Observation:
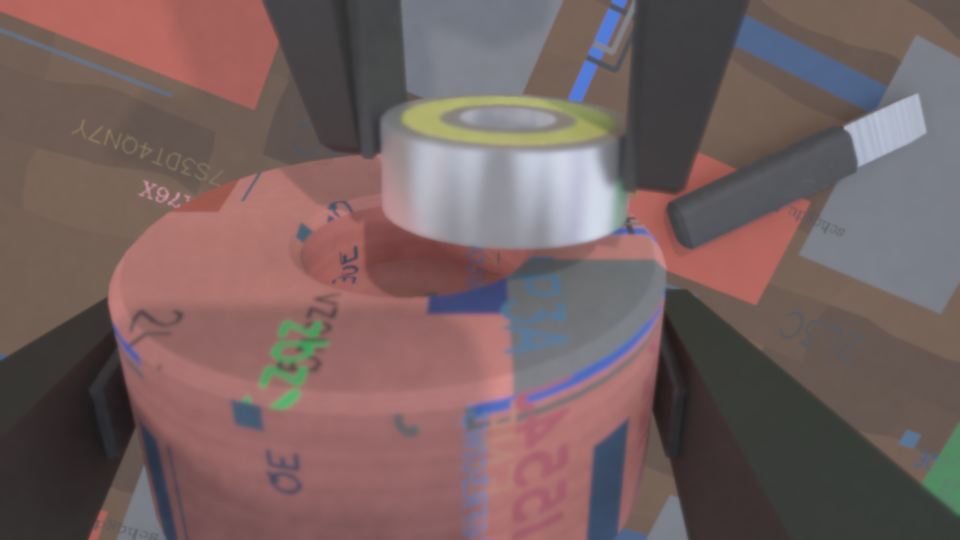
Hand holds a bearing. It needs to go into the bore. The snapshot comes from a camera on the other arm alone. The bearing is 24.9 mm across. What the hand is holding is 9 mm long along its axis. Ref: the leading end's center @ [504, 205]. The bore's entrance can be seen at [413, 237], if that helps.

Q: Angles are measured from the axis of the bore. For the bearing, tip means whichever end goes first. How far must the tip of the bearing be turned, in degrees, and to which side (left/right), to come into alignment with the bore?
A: 2 degrees, right
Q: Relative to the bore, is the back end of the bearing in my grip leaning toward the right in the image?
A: Yes
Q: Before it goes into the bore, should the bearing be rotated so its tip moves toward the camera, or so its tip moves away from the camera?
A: It should be rotated so its tip moves away from the camera.
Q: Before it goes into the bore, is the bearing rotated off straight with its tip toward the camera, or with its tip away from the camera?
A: It's rotated with its tip toward the camera.
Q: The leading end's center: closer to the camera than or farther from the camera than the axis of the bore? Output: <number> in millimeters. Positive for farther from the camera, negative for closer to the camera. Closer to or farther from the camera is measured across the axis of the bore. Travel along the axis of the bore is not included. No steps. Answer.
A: -6.6
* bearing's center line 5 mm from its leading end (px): [506, 157]
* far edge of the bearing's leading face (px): [498, 171]
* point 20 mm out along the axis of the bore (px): [406, 59]
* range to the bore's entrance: 9.7 cm
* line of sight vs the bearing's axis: 72 degrees
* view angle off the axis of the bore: 65 degrees
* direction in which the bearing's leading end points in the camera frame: [-0.02, 0.93, 0.37]
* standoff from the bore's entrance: 6.7 mm
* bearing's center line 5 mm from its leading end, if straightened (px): [505, 158]
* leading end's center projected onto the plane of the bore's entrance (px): [503, 263]
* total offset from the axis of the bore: 11.8 mm
